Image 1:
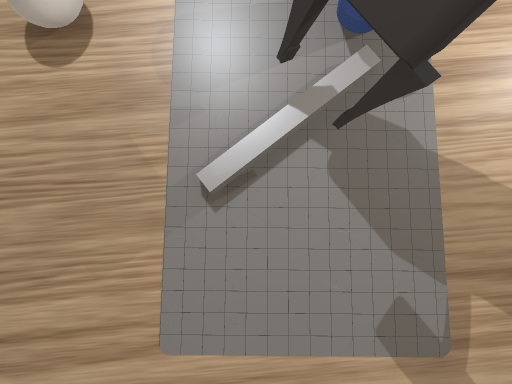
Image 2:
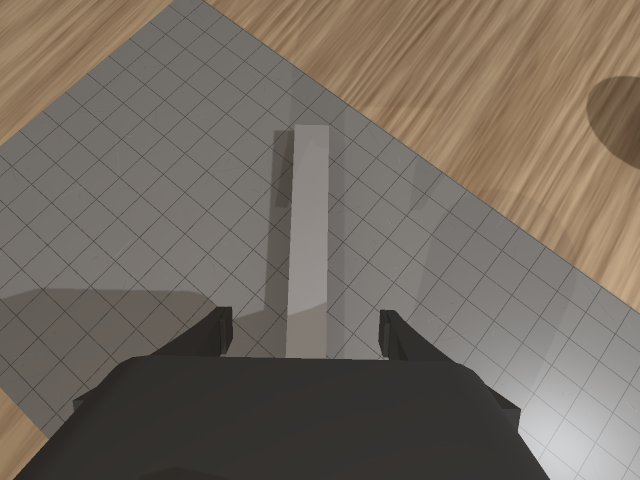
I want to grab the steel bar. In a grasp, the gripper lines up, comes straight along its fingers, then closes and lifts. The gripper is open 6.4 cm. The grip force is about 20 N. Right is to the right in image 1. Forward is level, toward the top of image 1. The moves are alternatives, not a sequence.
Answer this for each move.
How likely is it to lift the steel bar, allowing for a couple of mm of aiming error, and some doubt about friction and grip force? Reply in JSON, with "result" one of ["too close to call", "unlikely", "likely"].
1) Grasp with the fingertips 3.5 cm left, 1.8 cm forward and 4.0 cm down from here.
{"result": "unlikely"}
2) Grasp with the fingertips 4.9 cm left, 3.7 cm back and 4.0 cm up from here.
{"result": "unlikely"}
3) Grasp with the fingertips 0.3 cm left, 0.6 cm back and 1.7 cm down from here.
{"result": "unlikely"}
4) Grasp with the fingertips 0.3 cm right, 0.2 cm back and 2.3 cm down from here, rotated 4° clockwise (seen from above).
{"result": "too close to call"}
